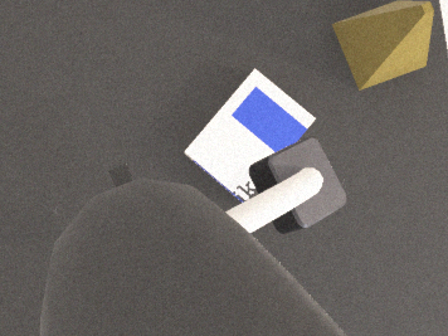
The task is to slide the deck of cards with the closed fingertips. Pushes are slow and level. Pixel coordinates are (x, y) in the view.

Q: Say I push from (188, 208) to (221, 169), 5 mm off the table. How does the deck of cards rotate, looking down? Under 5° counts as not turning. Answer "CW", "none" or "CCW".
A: none
